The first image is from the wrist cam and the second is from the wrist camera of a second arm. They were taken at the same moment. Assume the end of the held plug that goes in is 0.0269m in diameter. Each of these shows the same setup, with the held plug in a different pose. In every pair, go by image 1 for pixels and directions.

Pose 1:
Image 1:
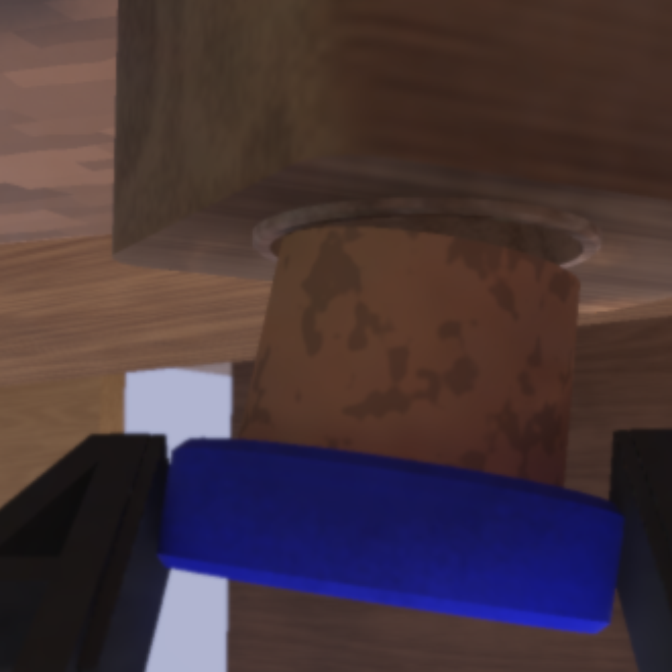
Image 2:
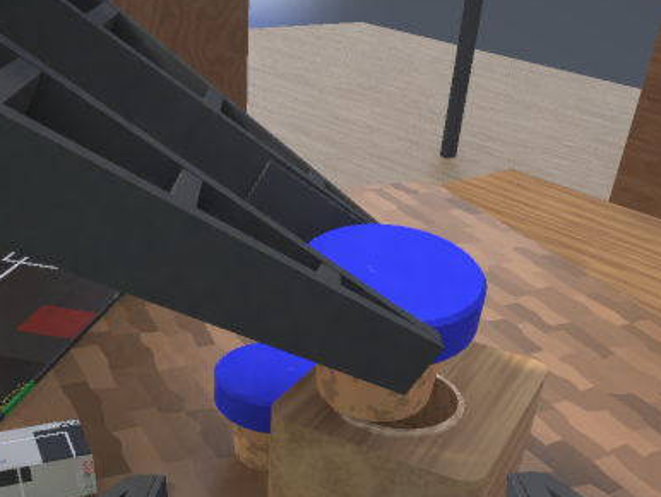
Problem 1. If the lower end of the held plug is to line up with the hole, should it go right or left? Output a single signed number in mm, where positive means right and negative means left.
-0.4
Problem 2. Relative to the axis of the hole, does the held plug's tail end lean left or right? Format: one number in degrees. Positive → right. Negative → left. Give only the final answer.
-8
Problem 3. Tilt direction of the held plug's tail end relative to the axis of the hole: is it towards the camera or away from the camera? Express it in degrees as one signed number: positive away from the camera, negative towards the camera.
-1
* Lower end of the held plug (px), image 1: (430,266)
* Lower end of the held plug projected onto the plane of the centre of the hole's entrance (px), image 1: (430,238)

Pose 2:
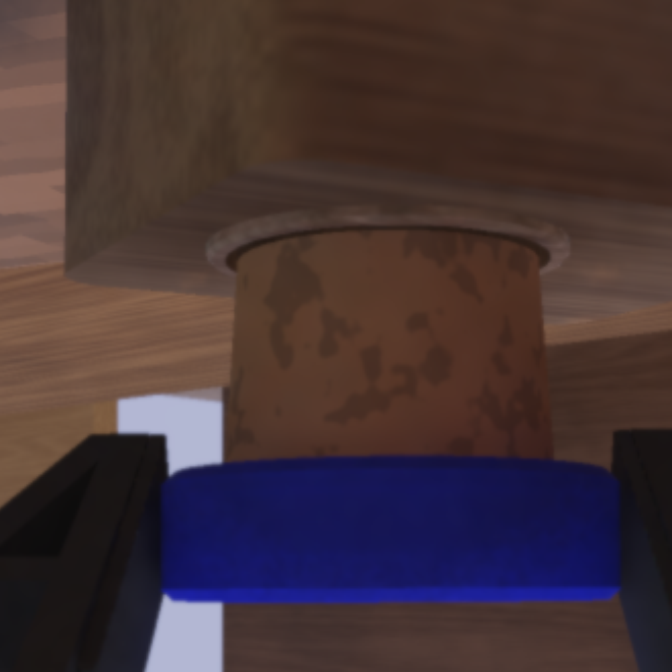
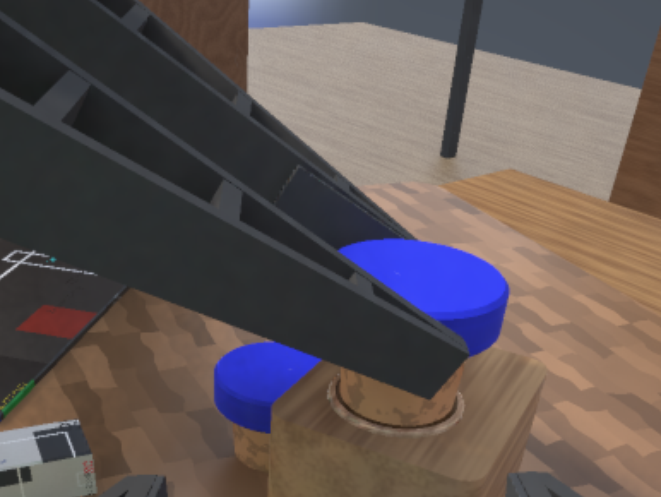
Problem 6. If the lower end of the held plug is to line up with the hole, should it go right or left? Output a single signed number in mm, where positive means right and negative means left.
0.0
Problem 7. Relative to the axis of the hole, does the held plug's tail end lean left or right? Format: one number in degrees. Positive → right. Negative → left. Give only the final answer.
0
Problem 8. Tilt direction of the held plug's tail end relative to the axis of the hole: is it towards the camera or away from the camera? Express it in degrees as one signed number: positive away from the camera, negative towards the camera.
0
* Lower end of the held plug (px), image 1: (387,264)
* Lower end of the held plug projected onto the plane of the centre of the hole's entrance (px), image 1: (387,262)

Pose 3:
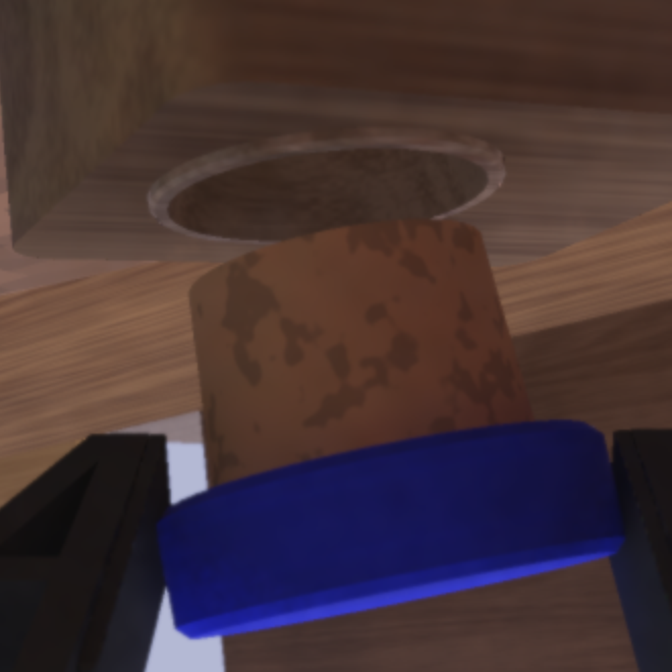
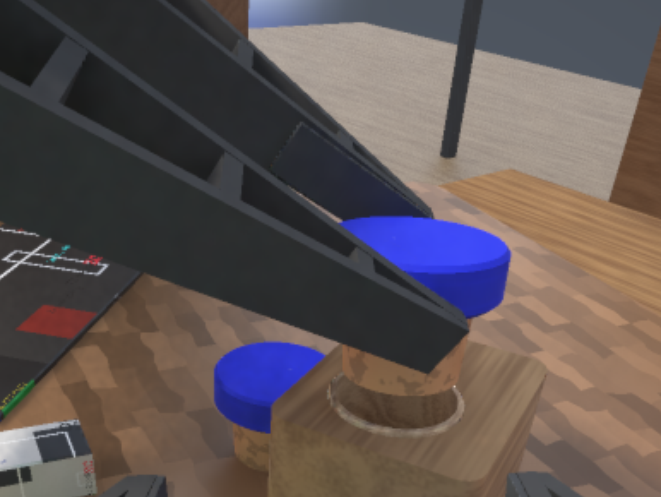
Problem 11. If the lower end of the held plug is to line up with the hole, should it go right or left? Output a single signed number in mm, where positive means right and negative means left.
0.0
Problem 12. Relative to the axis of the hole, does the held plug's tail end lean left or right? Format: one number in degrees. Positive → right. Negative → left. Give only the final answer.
6
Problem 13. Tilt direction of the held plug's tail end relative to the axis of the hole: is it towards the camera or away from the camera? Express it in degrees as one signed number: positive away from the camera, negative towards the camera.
-1
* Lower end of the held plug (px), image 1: (335,268)
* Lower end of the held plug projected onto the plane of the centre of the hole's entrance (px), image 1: (328,199)
